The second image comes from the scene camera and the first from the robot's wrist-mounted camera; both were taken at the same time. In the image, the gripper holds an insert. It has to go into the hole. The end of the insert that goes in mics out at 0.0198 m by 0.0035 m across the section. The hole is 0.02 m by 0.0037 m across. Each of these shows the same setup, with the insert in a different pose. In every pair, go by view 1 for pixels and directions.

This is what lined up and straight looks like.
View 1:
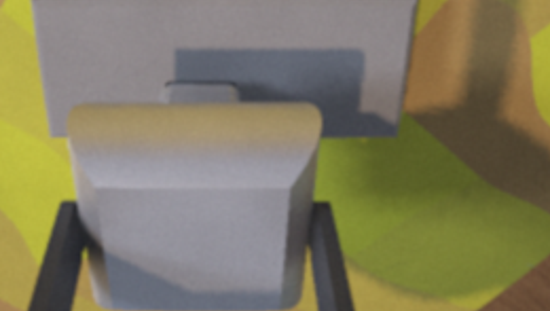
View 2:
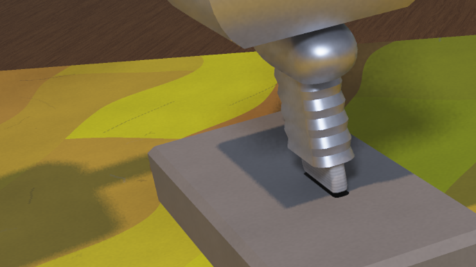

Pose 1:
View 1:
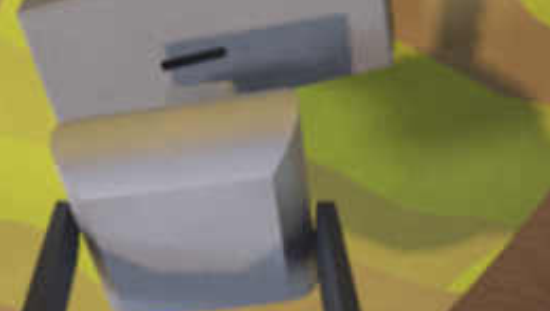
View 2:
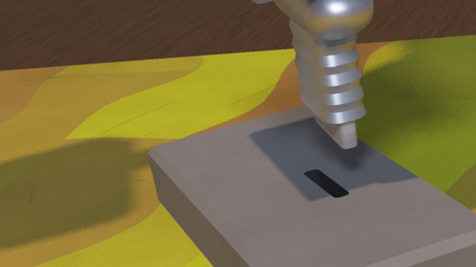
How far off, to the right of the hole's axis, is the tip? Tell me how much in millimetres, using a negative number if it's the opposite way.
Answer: 0.6
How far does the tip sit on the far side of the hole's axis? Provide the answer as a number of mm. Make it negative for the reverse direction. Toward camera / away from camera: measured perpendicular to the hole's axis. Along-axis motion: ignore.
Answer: 4.3
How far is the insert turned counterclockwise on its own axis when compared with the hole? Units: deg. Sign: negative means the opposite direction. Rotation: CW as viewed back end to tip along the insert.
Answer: -3
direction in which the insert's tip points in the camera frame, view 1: [0.00, -0.47, 0.88]

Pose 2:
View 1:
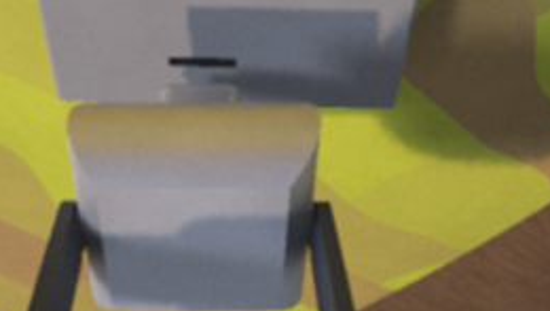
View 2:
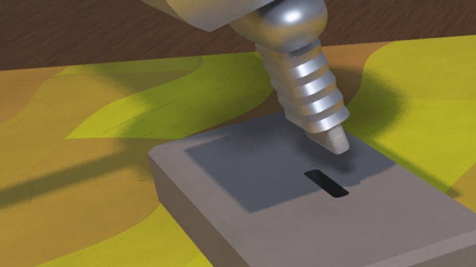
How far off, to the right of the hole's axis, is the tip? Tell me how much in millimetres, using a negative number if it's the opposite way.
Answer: 0.2
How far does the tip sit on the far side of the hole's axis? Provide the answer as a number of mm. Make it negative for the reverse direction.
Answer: 2.2
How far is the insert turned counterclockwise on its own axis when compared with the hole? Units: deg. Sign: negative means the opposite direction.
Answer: 0
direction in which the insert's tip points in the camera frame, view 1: [0.00, -0.47, 0.88]

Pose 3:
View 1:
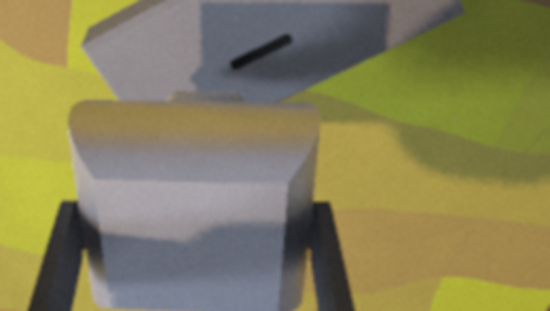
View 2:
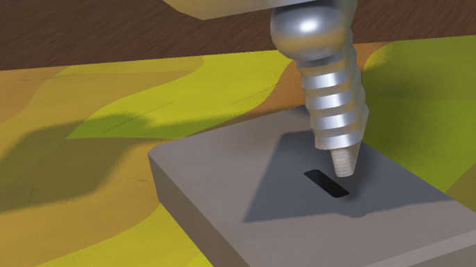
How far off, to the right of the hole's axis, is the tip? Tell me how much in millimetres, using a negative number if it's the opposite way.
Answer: -16.2
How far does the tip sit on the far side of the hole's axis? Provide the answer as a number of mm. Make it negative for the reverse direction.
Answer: 7.8
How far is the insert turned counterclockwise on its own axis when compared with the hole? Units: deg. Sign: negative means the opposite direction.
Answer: -29
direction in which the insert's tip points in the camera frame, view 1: [0.03, -0.42, 0.91]

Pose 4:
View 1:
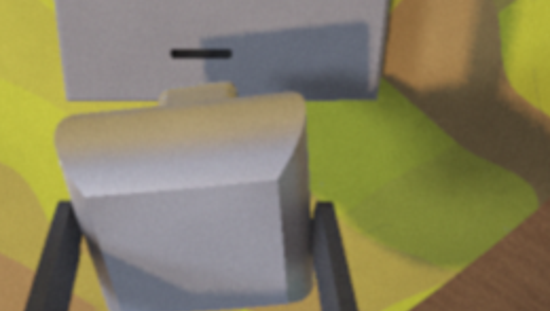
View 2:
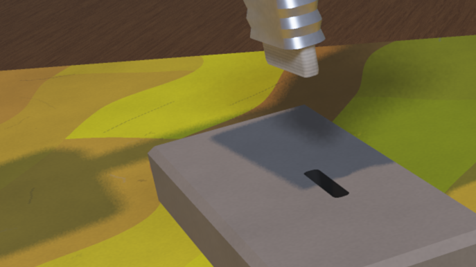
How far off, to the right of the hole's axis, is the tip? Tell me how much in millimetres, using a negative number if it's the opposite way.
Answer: 0.0
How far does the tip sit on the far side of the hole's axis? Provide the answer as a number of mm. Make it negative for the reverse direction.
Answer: -2.8
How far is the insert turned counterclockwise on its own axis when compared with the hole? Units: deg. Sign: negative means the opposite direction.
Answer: 7
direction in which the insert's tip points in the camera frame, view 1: [0.00, -0.47, 0.88]
